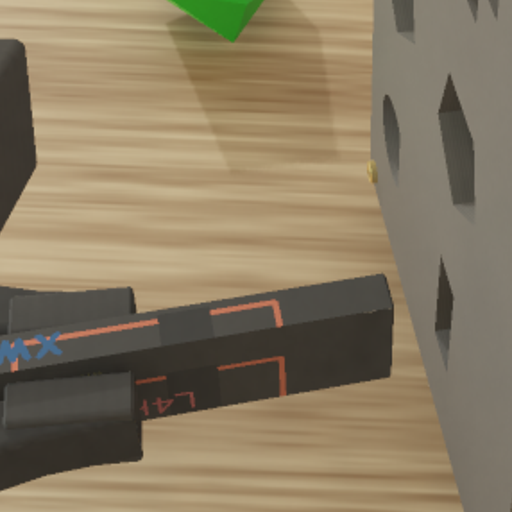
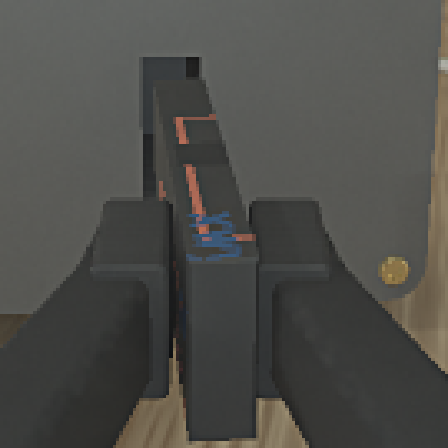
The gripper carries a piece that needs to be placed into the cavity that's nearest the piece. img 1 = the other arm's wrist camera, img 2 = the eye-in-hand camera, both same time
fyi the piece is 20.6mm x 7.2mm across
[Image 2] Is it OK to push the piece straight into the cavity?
Yes. It's lined up and straight, so guide it straight in.
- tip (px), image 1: (388, 325)
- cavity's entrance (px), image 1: (443, 314)
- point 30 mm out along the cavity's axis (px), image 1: (271, 343)
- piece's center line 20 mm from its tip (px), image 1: (272, 345)
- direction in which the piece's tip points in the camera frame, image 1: [0.97, -0.14, 0.18]
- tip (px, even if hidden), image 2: (179, 147)
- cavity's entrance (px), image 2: (171, 128)
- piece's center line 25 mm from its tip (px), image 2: (192, 207)
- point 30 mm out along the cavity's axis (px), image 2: (185, 196)
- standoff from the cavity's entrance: 9.9 mm
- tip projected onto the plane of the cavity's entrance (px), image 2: (174, 127)
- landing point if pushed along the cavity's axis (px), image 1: (444, 316)
